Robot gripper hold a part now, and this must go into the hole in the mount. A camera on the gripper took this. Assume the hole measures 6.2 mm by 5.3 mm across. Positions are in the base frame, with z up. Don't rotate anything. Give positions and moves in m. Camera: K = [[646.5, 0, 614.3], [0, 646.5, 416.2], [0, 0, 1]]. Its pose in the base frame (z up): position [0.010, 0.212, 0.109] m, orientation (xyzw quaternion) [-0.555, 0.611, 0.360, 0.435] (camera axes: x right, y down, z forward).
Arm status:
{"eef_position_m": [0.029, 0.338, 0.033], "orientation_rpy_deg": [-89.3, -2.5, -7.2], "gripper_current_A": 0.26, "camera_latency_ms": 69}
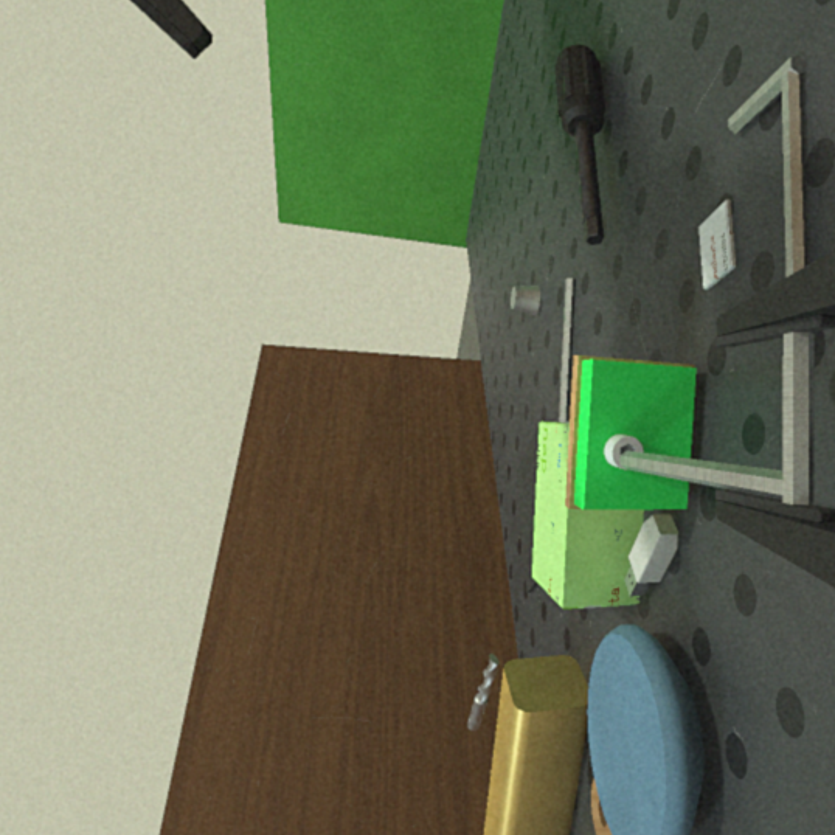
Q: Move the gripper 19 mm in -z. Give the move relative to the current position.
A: [0.000, 0.000, -0.019]
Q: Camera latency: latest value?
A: 69 ms
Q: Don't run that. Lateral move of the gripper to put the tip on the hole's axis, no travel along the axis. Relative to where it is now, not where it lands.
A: [0.002, 0.000, -0.001]
